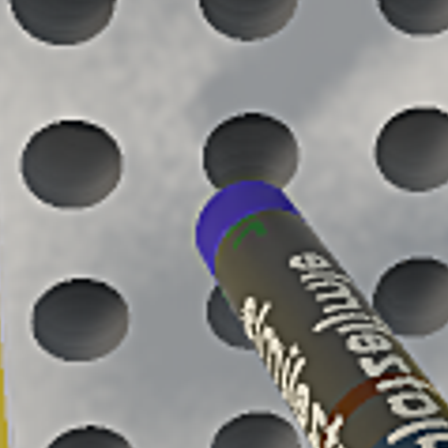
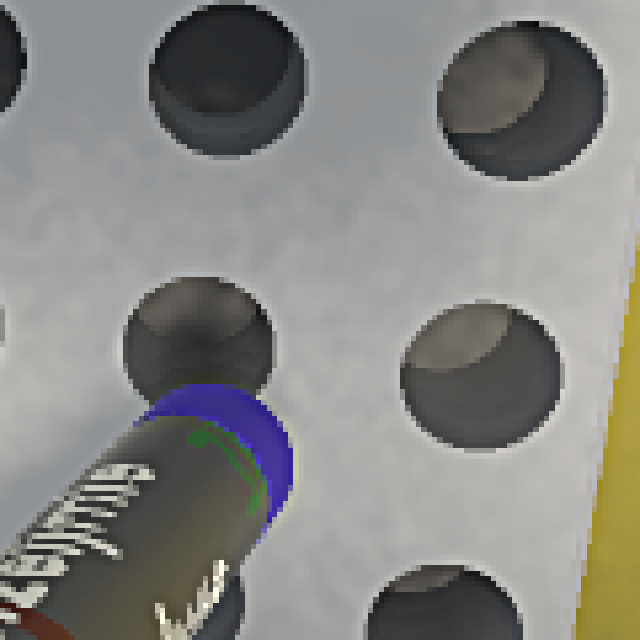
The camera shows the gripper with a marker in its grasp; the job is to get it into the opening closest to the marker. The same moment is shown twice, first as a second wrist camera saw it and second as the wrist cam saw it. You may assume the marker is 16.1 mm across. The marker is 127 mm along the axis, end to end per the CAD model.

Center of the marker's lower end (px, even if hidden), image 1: (243, 225)
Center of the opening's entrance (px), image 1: (251, 157)
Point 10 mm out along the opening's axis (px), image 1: (252, 180)
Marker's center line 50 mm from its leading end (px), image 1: (347, 378)
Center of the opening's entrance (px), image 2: (198, 349)
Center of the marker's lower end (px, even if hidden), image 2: (215, 458)
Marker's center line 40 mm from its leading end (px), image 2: (97, 595)
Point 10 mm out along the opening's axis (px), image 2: (198, 371)
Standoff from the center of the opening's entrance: 33 mm
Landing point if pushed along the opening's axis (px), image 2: (210, 374)
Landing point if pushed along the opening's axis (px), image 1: (241, 143)
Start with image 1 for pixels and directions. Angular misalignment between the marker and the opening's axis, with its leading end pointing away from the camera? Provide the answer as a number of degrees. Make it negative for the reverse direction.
1
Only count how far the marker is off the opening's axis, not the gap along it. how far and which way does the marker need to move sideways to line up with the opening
2 mm right
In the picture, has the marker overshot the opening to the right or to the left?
It has overshot to the left.
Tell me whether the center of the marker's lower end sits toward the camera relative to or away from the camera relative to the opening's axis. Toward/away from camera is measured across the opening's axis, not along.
Toward
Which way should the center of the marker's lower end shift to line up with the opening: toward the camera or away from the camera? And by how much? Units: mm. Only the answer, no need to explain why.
Away, 3 mm
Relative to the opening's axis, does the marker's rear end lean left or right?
Right
